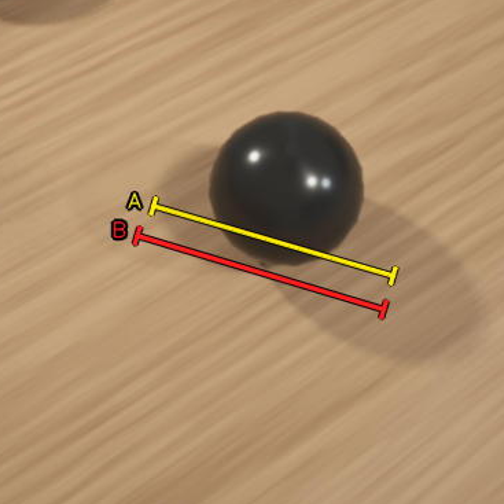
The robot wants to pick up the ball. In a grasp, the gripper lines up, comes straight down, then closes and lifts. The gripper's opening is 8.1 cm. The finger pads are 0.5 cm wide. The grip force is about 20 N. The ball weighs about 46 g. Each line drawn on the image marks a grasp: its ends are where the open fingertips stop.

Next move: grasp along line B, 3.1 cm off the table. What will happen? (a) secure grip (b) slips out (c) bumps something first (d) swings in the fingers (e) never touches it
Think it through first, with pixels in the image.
Open fingertips: (137, 235) and (383, 309)
Way in: clear.
Between the pads: nothing. They close 0.5 cm to the side of it.
Answer: e
